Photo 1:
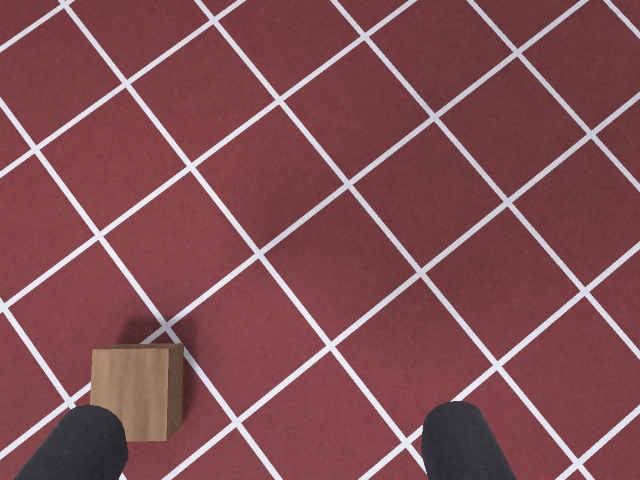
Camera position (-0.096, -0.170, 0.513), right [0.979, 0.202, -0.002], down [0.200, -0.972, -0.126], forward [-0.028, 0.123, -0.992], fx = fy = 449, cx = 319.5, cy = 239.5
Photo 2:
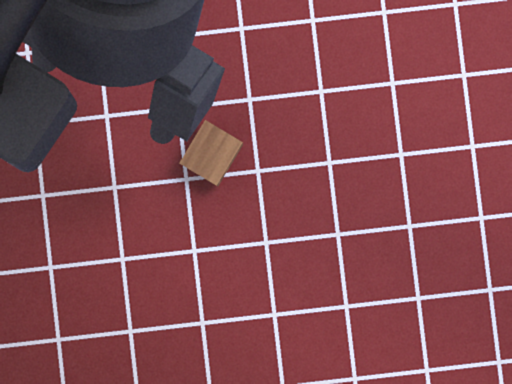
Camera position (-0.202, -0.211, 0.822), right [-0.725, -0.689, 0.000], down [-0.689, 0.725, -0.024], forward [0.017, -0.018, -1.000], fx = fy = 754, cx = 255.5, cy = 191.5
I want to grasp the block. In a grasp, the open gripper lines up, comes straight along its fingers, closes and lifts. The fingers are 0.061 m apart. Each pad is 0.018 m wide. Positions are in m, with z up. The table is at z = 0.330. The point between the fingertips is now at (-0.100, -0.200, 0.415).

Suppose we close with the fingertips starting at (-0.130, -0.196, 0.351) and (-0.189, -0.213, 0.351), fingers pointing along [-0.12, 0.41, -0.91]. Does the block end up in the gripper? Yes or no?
No
